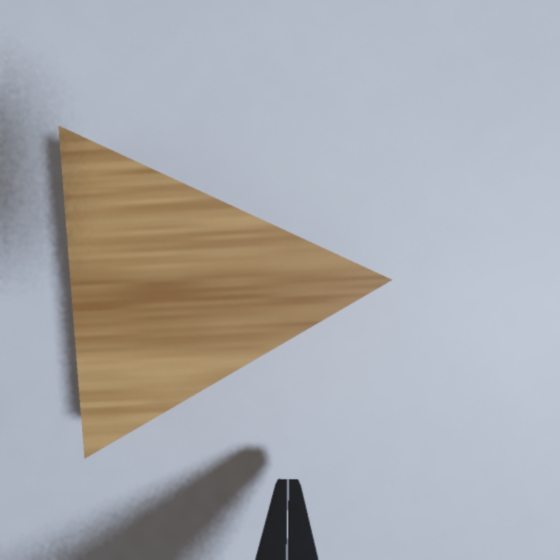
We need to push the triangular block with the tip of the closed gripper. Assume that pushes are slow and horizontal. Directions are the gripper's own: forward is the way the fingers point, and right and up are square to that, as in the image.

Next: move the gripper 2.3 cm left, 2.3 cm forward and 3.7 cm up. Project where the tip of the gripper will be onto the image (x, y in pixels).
(189, 300)

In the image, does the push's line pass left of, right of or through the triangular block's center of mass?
Through it

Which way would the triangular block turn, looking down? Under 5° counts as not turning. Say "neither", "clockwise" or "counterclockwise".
neither

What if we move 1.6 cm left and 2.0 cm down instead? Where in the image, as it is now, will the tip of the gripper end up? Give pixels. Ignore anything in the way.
(225, 526)

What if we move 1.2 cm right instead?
(337, 485)
